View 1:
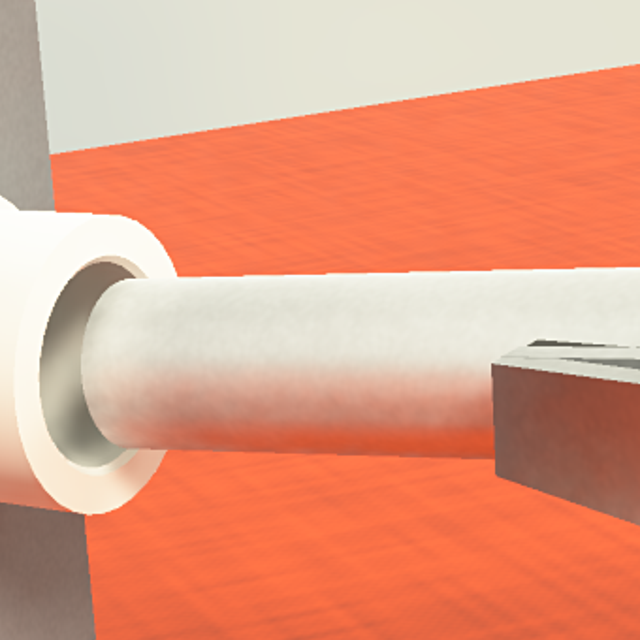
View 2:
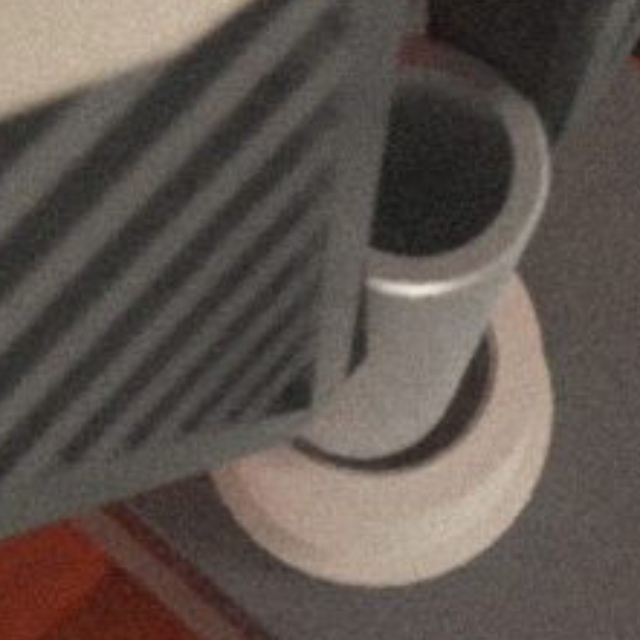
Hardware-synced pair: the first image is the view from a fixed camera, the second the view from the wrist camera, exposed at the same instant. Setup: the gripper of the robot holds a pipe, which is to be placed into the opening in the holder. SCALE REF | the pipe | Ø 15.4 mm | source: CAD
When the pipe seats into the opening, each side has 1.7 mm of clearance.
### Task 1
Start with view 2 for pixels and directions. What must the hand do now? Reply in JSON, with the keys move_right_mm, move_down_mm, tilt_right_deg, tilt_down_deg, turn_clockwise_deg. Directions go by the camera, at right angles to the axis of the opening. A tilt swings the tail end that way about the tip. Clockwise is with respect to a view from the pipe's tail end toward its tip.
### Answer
{"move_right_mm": 1.0, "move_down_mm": -1.1, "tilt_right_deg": -3, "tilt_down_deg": -3, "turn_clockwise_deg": 0}

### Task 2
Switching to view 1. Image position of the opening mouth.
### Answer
[105, 365]

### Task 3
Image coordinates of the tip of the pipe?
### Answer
[132, 363]

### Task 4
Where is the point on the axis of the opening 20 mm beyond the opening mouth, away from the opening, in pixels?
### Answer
[294, 384]

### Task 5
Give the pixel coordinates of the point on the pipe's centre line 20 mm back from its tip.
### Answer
[321, 364]

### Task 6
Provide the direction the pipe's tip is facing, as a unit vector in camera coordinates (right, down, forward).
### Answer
[-0.78, -0.05, 0.63]

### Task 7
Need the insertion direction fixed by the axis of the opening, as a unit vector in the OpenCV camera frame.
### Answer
[-0.79, -0.12, 0.60]

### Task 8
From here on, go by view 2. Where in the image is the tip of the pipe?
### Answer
[361, 363]

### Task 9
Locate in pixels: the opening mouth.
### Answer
[374, 356]

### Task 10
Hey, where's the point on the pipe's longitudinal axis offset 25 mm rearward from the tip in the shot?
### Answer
[380, 292]

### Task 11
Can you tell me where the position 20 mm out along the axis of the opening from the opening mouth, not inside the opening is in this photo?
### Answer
[374, 287]

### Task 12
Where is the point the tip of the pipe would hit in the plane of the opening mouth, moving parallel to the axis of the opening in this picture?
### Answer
[362, 369]

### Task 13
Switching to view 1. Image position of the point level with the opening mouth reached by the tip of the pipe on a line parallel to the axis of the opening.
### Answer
[115, 362]
